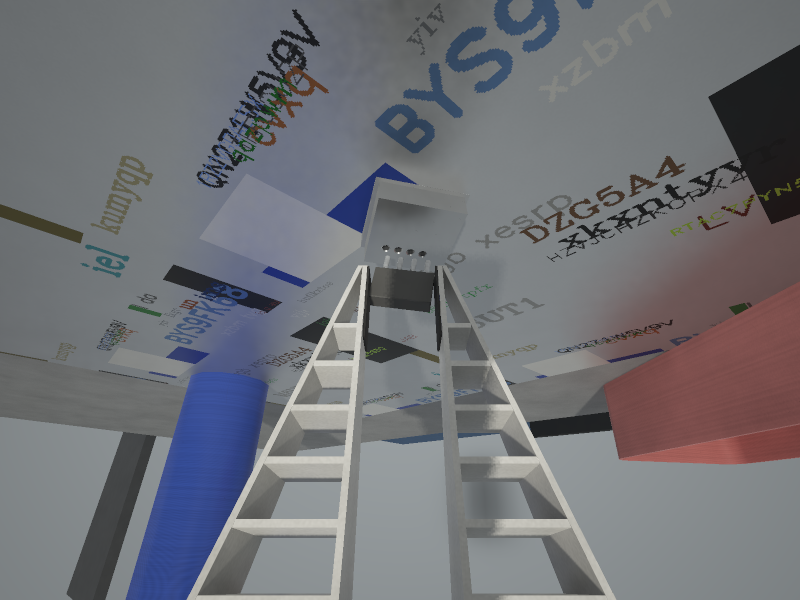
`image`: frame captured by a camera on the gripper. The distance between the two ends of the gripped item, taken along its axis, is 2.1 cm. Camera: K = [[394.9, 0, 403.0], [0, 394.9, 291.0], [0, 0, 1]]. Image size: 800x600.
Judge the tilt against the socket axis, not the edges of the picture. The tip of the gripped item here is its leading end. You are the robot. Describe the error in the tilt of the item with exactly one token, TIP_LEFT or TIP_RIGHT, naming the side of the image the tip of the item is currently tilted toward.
TIP_RIGHT
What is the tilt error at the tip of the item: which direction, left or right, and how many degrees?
Right, 9°
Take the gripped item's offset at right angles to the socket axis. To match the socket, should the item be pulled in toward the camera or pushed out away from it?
Pushed out
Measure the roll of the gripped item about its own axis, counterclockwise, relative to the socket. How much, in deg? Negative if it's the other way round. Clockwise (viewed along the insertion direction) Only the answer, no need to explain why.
+14
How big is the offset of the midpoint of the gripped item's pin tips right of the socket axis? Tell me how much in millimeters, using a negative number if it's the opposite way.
+1
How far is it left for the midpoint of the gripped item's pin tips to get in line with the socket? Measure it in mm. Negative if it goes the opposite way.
+1
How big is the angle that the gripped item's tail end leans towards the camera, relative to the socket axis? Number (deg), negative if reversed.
-1
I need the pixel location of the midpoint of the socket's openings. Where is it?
(404, 251)
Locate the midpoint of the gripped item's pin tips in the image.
(407, 259)
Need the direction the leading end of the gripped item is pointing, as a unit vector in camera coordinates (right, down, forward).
[0.14, -0.78, 0.61]
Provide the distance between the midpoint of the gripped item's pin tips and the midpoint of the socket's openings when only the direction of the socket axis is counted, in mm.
10 mm
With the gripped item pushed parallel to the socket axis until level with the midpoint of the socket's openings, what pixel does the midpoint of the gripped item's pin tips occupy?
(407, 241)
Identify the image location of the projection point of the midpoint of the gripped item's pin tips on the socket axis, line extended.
(404, 269)
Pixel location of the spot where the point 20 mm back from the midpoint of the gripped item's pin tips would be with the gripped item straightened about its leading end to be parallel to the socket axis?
(409, 301)
